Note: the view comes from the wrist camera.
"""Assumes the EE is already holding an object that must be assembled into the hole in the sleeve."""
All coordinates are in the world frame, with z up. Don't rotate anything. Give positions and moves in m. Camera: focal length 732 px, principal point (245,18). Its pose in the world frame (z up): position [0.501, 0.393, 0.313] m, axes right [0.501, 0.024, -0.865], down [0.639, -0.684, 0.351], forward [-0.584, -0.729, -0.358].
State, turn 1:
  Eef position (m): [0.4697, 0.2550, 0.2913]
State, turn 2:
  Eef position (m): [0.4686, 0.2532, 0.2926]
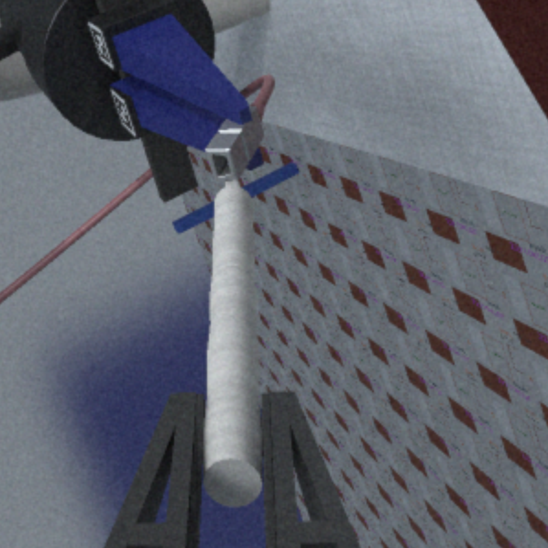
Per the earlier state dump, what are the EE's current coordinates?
[0.4686, 0.2532, 0.2926]

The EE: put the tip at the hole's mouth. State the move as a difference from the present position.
[-0.0065, 0.0024, 0.0002]
